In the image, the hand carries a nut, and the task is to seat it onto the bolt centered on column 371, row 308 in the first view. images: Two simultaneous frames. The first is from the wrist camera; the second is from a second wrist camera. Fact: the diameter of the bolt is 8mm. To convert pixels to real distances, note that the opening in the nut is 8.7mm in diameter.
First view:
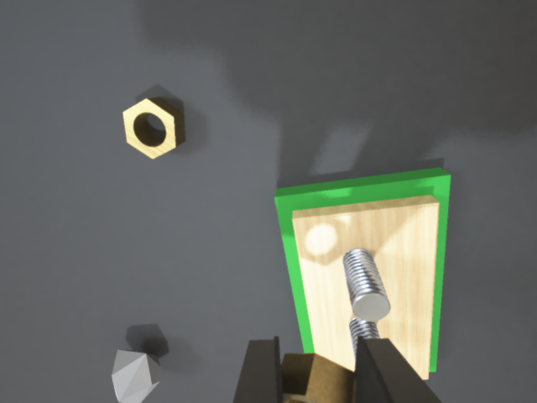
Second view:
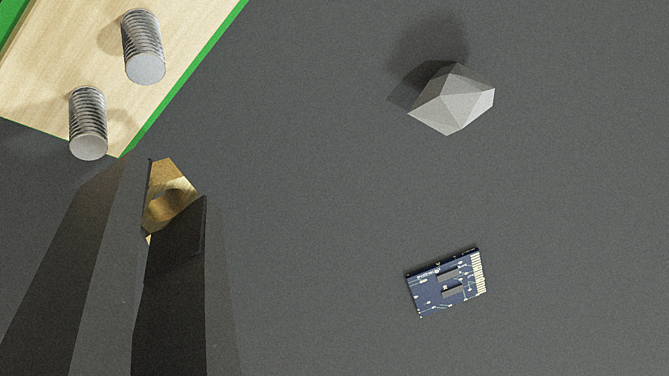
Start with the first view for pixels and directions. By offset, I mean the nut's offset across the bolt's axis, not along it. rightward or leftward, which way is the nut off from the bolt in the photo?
leftward
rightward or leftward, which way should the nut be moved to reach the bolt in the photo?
rightward
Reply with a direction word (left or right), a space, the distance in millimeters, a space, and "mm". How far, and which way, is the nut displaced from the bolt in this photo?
left 11 mm
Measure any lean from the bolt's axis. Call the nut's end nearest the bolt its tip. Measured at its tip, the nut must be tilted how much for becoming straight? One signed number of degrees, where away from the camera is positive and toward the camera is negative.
+14°
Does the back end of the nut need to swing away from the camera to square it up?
No
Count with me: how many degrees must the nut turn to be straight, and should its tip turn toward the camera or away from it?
14 degrees, away from the camera.
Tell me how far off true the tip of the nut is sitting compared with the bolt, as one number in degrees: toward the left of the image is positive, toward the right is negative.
-17°
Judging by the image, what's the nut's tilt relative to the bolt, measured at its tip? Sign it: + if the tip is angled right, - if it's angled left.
17°
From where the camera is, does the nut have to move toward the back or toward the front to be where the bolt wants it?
front
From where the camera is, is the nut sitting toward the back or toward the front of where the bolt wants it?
back
